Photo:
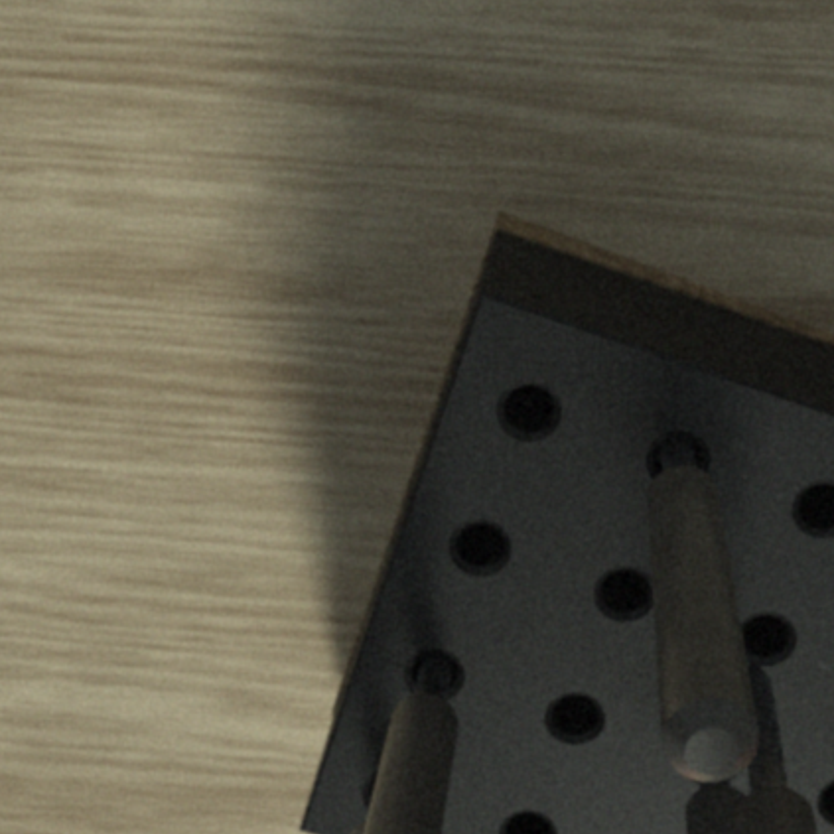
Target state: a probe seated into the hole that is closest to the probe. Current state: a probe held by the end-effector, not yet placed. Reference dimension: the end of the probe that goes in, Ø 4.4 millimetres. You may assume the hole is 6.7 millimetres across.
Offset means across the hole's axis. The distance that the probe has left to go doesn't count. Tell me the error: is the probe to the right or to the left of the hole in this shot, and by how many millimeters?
To the left, 2.4 millimeters
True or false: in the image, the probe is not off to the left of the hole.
False
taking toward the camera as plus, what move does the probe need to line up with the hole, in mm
-2.8 mm
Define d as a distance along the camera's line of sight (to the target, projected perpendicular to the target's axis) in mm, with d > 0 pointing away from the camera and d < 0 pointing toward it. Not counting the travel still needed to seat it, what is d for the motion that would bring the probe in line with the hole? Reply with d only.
2.8
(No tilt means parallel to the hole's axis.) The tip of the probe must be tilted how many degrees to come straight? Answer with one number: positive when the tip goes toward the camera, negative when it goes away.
+2°
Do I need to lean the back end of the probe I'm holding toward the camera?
No.
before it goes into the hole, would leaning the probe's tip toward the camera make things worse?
no
